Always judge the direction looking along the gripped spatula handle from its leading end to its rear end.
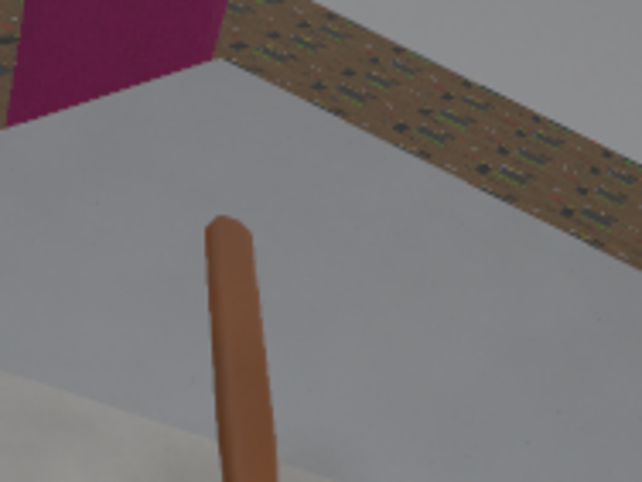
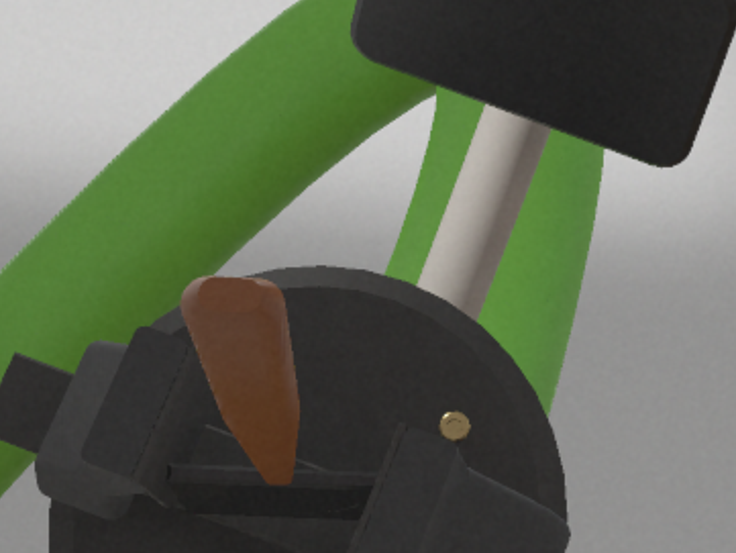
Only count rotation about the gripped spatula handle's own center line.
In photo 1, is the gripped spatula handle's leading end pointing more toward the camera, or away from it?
away
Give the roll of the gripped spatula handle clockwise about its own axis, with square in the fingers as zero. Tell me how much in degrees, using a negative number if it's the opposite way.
-19
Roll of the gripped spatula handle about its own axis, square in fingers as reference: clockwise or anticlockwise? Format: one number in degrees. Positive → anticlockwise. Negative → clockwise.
19
